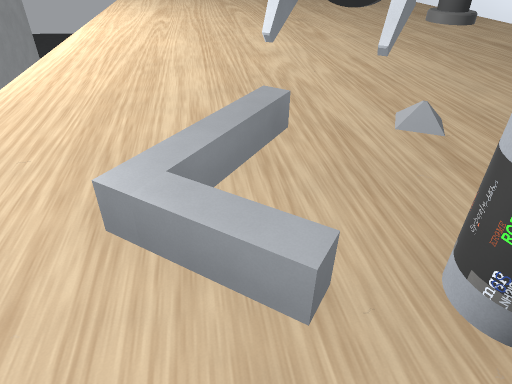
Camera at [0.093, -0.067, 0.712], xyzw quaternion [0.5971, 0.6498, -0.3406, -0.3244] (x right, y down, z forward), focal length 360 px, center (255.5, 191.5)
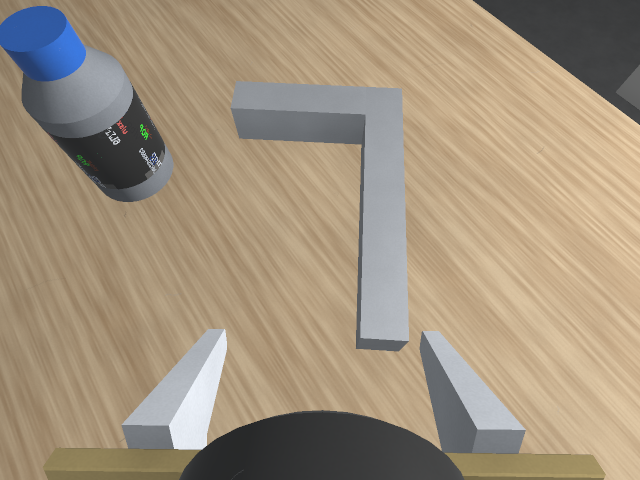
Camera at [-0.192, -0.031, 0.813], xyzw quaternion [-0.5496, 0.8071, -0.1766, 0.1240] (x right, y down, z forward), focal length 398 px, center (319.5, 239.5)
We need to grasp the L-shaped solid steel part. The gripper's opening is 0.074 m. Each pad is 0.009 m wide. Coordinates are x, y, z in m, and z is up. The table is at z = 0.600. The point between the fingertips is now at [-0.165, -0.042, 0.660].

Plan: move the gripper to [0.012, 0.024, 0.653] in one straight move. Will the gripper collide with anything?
Yes

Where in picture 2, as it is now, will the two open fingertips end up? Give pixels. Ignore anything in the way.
[24, 81] and [159, 82]

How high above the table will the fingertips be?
0.053 m

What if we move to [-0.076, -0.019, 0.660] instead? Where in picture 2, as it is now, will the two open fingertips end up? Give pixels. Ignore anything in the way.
[125, 175] and [286, 176]

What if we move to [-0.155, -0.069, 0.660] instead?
[284, 291] and [469, 292]

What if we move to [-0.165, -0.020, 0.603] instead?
[209, 376] and [356, 377]
